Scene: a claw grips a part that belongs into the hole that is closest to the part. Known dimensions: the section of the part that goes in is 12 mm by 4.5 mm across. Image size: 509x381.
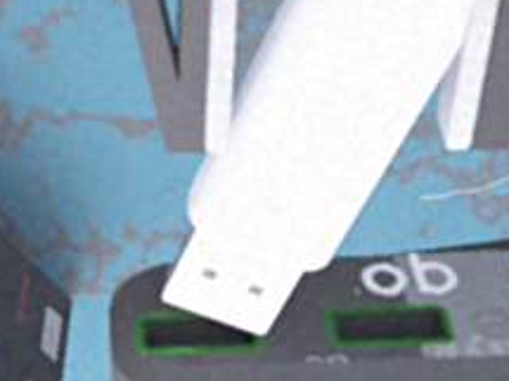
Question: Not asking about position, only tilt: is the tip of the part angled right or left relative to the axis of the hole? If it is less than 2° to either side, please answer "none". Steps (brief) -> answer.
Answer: Tip at [214, 303]
30 mm back along its center line: [329, 95]
If it were straight, that would be at [224, 70]
The difference has a component of 105.8 px right
At about 10.44 px/mm, that's 105.8 / 10.44 = 10.1 mm
Its tail end leans asin(10.1 / 30) = 20° that way, so its tip points left
Final answer: Left
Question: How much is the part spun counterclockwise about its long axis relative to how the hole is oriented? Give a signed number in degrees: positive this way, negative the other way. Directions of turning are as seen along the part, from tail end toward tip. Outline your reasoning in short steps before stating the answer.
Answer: Across its tip, its midline runs from [163, 286] to [265, 321]
Matched to the hole, that would run from [163, 292] to [264, 315]
So it's rolled about 10° clockwise
Final answer: -10
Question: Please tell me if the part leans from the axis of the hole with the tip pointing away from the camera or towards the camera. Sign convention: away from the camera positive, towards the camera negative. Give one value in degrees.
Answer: 2
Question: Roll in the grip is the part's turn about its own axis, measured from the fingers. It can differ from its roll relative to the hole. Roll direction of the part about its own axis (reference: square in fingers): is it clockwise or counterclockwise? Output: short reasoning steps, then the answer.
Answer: Across its tip, its midline runs from [163, 286] to [265, 321]
Square in the fingers, that would run from [163, 291] to [264, 315]
So it's rolled about 9° clockwise
Final answer: Clockwise
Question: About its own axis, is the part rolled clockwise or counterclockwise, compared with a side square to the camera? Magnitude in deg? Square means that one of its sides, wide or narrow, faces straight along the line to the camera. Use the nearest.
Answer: Counterclockwise, 15°
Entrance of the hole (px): [198, 332]
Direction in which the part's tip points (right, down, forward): [-0.33, 0.70, 0.63]
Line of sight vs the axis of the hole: 47°
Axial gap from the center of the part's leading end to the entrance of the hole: 4.0 mm
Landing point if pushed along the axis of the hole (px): [213, 330]
